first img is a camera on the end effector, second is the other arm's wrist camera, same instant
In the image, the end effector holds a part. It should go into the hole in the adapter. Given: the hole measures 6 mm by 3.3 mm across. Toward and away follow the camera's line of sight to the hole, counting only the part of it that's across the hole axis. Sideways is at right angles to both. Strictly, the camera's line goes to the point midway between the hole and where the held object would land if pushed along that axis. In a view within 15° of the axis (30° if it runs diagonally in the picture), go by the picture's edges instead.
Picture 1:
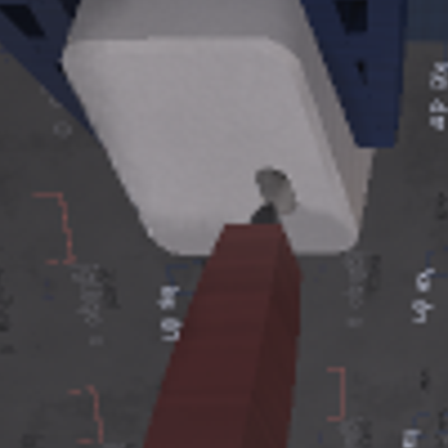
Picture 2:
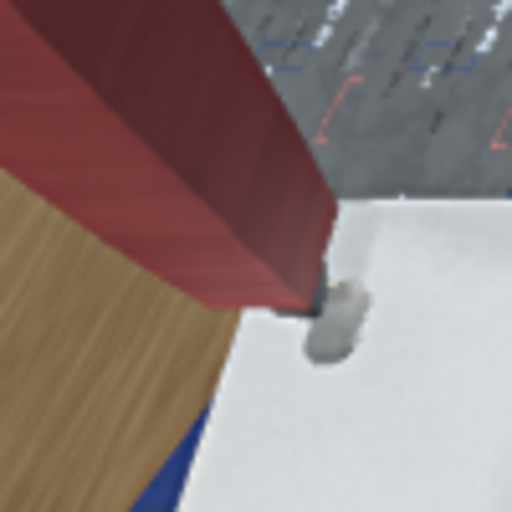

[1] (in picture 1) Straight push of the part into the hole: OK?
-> Yes. It's lined up and straight, so guide it straight in.
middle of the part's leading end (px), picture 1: [272, 212]
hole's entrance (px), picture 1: [276, 191]
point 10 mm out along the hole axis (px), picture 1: [260, 265]
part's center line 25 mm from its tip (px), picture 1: [227, 412]
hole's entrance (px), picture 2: [337, 322]
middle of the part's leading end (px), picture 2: [315, 299]
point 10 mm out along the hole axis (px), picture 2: [259, 238]
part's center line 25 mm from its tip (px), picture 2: [77, 43]
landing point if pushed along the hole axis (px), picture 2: [337, 322]
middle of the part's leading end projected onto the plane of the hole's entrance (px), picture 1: [276, 191]
